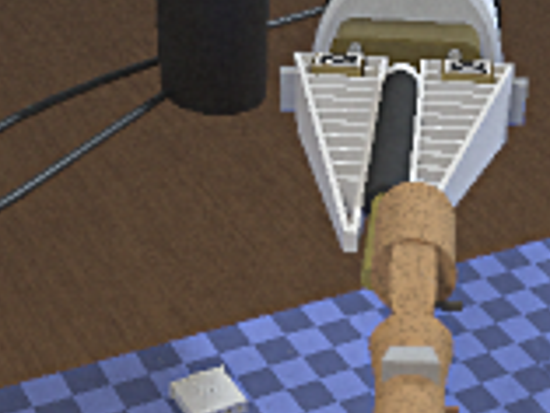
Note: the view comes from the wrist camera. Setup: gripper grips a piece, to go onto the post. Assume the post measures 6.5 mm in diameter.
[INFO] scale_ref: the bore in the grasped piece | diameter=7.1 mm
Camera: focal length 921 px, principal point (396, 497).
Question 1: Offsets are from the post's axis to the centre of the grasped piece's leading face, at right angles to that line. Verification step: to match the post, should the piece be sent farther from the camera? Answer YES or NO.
YES
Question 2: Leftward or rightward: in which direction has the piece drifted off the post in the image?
Rightward
